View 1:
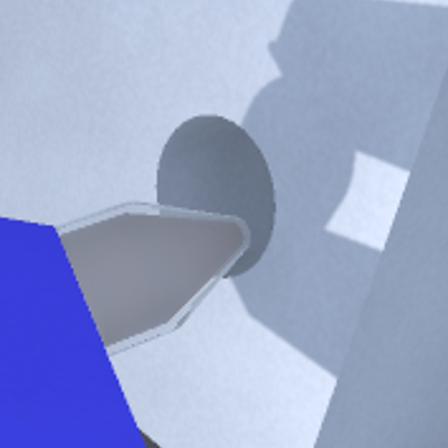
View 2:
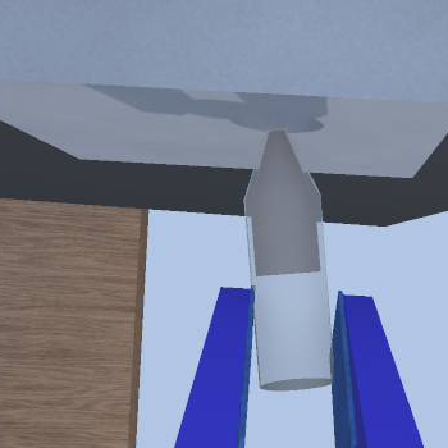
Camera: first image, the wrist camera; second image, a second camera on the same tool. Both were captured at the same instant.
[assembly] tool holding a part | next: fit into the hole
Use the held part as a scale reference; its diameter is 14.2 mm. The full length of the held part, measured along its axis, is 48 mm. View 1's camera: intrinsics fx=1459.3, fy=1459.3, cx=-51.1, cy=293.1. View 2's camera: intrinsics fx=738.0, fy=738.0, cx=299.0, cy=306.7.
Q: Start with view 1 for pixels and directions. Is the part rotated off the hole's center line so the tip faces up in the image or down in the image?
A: Up
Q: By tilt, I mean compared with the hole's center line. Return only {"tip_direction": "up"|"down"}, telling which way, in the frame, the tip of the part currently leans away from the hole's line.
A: {"tip_direction": "up"}
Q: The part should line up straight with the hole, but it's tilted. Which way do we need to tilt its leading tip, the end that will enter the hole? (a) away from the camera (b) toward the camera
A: a
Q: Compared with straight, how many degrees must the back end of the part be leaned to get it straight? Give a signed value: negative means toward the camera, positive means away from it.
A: -6°
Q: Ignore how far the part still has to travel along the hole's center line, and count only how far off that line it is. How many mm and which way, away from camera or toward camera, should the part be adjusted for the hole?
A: 5.0 mm away from the camera.
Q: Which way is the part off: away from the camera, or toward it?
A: toward
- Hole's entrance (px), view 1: (213, 197)
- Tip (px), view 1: (239, 233)
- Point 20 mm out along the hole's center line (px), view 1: (73, 226)
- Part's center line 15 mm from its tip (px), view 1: (129, 273)
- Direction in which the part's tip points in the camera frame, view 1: [0.84, -0.30, 0.46]
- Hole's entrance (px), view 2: (276, 123)
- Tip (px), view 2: (276, 127)
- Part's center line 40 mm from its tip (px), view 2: (293, 343)
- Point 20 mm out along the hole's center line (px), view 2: (270, 226)
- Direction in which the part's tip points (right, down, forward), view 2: [-0.08, -1.00, -0.05]
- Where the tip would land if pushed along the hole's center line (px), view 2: (277, 115)
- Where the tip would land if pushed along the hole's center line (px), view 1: (254, 229)
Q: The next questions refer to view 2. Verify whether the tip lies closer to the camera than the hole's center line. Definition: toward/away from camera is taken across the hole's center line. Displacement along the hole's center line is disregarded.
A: Yes
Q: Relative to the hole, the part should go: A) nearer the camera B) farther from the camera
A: B
